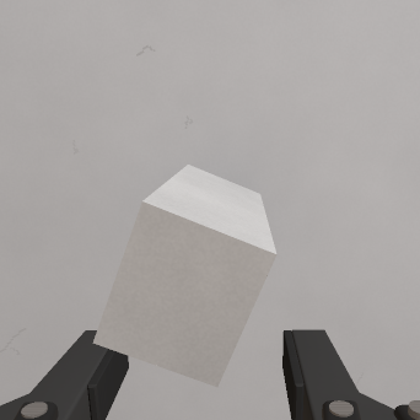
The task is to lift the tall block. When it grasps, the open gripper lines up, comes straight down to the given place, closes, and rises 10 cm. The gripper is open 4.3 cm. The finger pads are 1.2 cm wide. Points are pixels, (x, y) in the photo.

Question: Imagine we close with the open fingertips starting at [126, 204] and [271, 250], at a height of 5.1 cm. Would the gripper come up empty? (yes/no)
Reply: no
